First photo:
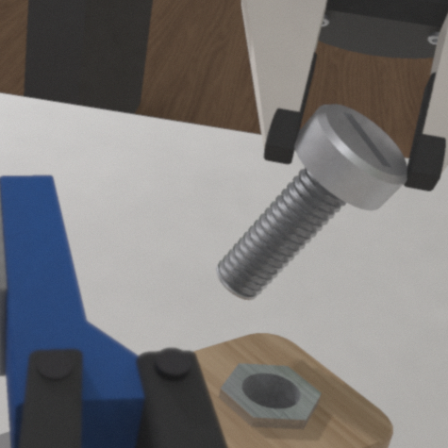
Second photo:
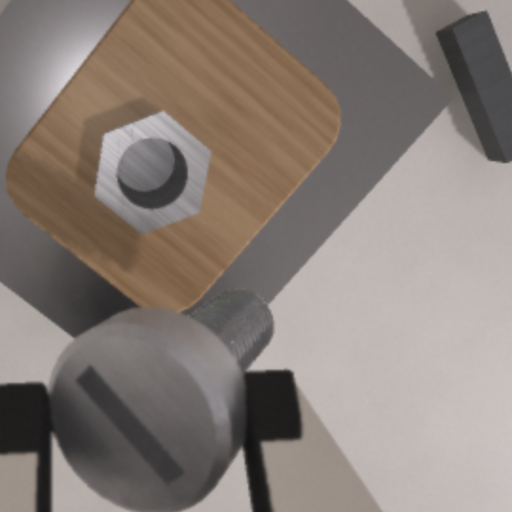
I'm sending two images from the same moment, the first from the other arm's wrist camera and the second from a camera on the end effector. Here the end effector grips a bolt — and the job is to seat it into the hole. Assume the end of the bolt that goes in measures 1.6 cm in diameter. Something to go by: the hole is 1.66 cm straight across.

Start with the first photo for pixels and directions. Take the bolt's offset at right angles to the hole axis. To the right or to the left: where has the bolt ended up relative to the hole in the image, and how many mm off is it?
To the left, 16.6 mm
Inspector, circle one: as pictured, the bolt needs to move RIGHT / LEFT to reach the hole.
Right
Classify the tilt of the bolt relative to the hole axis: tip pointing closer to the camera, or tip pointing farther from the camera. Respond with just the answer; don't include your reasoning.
Farther
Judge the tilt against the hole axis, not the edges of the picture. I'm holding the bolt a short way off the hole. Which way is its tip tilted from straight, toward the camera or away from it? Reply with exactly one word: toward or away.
away
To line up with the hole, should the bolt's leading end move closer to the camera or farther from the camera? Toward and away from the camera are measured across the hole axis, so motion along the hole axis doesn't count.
Closer
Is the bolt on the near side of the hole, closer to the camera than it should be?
No
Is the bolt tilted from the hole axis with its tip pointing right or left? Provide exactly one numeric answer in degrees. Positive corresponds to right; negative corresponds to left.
-27
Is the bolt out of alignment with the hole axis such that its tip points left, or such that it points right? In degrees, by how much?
Left, 27°
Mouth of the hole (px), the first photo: [271, 390]
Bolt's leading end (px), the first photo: [236, 281]
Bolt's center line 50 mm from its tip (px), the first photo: [345, 162]
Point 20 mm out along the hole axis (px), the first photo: [285, 332]
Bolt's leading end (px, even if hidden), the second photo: [240, 321]
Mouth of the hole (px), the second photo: [152, 173]
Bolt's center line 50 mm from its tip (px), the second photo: [151, 403]
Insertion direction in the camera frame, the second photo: [0.00, -0.22, 0.98]
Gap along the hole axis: 13.6 mm
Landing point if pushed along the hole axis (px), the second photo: [229, 303]
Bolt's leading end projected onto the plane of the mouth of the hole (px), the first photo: [228, 318]
